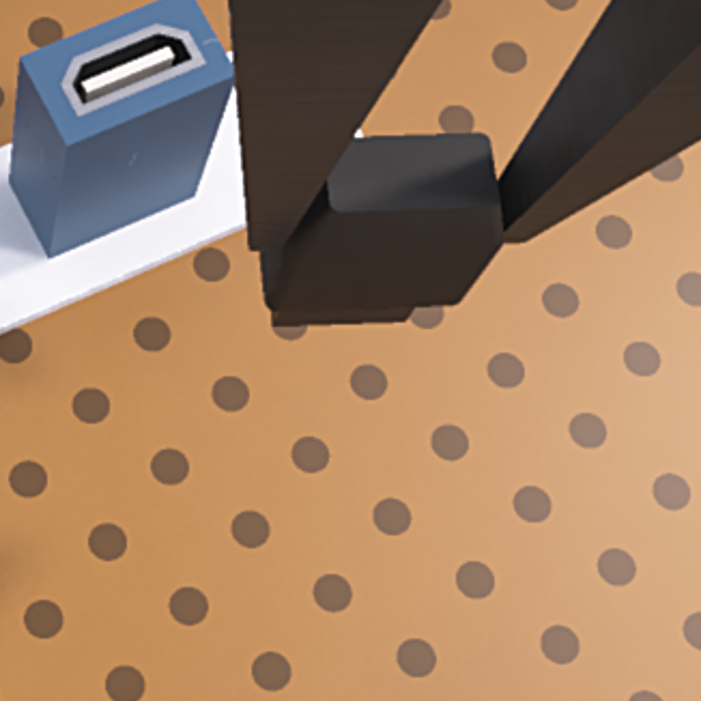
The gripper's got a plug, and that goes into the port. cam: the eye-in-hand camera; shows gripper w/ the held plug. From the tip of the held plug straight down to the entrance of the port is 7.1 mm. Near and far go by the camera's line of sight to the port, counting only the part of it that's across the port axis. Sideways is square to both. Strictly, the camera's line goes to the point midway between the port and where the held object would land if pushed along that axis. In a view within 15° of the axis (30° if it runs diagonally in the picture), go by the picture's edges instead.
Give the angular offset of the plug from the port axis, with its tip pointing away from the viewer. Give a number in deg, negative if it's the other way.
-2

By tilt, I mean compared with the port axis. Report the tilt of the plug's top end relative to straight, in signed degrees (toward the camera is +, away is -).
-2°

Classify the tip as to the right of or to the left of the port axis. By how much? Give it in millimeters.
31 mm right

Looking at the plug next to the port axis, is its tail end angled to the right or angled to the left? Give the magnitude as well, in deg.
2° left

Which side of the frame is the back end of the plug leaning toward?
Left

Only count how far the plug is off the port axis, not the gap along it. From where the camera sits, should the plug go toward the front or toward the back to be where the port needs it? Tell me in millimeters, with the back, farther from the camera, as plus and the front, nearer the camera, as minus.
+23 mm

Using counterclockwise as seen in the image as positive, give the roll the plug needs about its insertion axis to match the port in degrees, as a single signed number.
23

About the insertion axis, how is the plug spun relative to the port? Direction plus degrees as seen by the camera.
CW 23°
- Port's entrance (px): (128, 65)
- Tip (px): (335, 306)
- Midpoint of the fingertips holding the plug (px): (380, 229)
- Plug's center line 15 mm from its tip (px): (374, 237)
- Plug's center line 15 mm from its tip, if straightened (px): (377, 242)
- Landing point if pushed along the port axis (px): (318, 332)
